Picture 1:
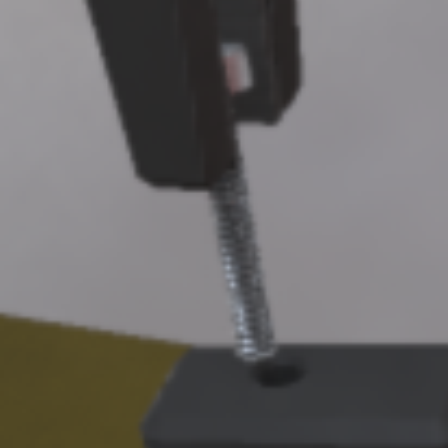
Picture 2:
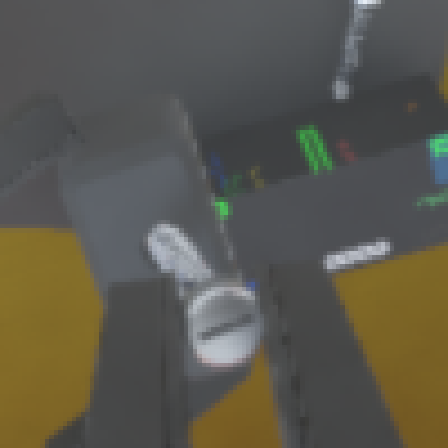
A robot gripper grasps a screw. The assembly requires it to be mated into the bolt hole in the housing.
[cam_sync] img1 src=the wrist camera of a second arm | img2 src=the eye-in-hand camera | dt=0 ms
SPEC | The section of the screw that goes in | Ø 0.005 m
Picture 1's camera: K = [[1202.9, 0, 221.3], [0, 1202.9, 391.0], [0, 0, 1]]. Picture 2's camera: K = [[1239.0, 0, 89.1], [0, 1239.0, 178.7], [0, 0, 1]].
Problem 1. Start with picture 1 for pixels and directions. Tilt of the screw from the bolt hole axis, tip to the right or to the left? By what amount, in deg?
Right, 0.3°

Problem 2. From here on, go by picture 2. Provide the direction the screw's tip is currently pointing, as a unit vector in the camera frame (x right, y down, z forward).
[-0.13, -0.23, 0.96]

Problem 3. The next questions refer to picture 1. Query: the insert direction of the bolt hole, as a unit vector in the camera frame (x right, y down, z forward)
[0.17, 0.84, 0.52]

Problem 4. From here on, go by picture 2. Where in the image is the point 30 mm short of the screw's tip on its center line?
x=214, y=311

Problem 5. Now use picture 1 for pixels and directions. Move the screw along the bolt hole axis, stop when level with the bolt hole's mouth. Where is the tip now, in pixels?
x=261, y=369

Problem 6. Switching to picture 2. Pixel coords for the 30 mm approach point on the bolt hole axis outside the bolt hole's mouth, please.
x=183, y=346

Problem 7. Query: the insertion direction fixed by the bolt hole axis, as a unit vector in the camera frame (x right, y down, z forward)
[-0.01, -0.34, 0.94]

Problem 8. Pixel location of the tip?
x=165, y=239

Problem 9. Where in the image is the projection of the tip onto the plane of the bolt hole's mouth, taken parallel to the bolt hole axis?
x=164, y=233

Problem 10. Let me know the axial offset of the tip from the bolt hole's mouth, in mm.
2.3 mm

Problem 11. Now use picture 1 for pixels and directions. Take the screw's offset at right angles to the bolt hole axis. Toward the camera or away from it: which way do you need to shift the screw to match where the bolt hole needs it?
Toward

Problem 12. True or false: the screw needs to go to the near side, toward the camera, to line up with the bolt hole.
True

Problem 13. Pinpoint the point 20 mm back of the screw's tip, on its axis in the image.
x=227, y=190

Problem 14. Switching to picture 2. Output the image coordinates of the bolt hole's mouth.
x=167, y=249

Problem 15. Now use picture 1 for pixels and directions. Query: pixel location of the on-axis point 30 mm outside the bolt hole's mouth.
x=238, y=134

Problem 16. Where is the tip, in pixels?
x=258, y=352

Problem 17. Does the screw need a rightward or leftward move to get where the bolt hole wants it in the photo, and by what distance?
Rightward, 2.1 mm

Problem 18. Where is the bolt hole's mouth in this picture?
x=279, y=370

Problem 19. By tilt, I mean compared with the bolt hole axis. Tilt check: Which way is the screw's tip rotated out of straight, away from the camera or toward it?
The tip is rotated 9.6° toward the camera.

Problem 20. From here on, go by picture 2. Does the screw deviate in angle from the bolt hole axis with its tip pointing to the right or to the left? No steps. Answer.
Left
